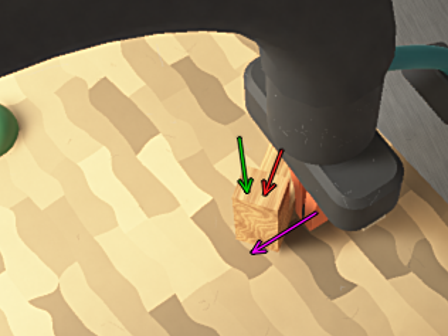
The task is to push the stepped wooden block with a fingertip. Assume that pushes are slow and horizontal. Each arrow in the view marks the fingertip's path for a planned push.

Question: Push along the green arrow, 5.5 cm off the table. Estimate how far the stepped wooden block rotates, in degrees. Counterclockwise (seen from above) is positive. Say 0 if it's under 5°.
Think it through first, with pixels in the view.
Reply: The push goes from (239, 137) to (247, 191).
In the view, it goes mostly down.
The center of mass is at (269, 197). Projected to the push's height, it's at (268, 178).
The push's line passes left of the center of mass.
Pushing down, left of the center of mass, turns it counterclockwise.
Answer: 31
